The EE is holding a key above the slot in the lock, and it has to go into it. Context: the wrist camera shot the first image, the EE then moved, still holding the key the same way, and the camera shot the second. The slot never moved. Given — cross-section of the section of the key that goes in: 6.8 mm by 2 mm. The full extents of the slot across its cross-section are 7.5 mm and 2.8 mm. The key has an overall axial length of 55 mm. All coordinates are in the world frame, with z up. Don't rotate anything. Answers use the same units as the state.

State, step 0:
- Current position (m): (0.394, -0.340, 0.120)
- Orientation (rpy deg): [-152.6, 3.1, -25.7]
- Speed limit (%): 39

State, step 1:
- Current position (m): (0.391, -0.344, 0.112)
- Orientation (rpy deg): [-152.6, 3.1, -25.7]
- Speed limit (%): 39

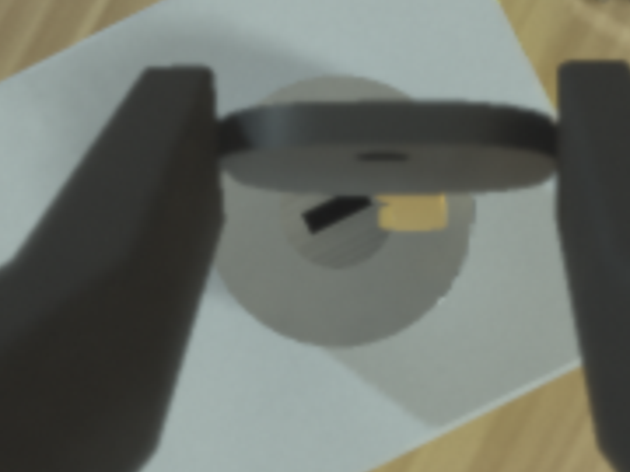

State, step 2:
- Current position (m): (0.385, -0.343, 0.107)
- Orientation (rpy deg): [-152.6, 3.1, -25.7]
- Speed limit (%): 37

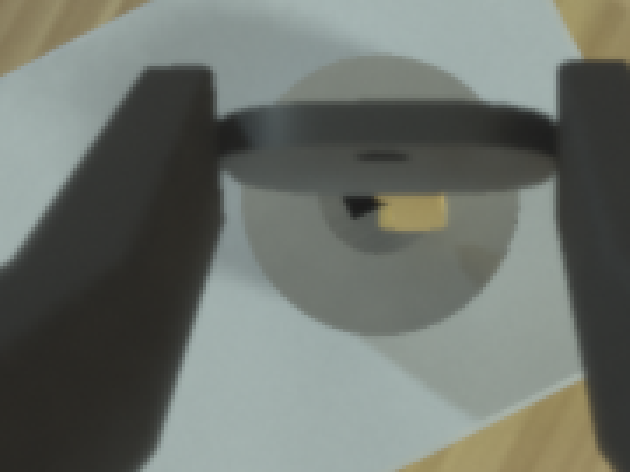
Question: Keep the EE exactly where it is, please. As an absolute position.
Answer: (0.385, -0.343, 0.107)
